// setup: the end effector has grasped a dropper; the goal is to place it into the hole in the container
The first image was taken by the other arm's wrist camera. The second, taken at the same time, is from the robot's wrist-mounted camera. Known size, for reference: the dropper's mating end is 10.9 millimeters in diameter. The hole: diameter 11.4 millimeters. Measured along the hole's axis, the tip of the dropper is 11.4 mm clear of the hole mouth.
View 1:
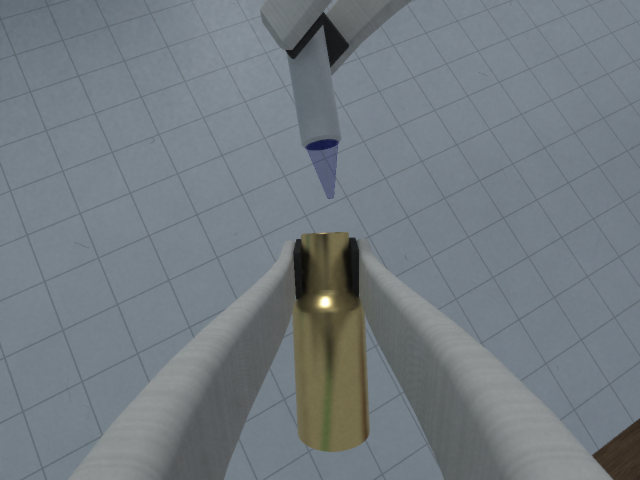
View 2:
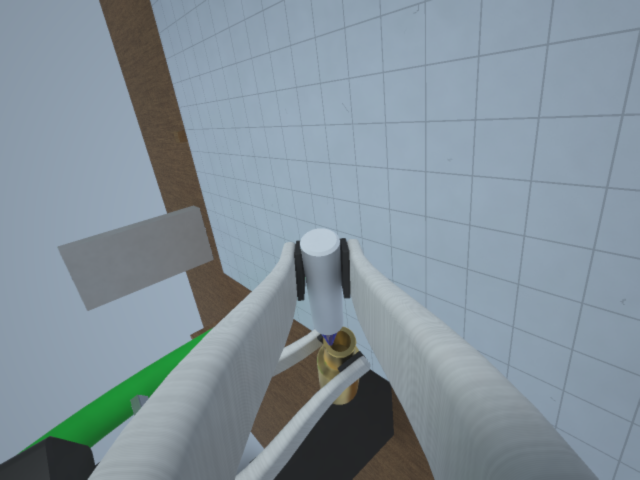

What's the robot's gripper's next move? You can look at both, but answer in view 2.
Swing the dropper's rear end 2° right and 6° toward the camera, pivoting on its tip. Shift the dropper 0.005 m right and 0.006 m away from the camera. Then push it straight in.
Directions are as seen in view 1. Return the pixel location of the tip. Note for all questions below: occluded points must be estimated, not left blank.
x=330, y=198
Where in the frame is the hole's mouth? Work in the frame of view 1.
x=324, y=232
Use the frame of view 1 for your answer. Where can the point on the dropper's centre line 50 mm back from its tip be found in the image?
x=306, y=51
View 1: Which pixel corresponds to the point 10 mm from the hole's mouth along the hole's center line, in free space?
x=323, y=204
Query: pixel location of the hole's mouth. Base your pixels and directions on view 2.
x=339, y=341
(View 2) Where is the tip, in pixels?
x=330, y=343
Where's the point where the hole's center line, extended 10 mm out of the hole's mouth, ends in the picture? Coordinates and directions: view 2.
x=340, y=332
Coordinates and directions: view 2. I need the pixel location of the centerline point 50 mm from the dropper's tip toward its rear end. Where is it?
x=323, y=275
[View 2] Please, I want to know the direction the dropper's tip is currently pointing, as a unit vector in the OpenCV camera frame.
[0.07, 0.72, 0.69]
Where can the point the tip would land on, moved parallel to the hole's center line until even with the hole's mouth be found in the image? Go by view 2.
x=330, y=352
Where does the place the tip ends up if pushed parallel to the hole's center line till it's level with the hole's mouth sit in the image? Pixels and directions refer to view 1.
x=332, y=232
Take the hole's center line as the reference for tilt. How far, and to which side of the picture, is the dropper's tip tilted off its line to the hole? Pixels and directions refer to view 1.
7° to the right
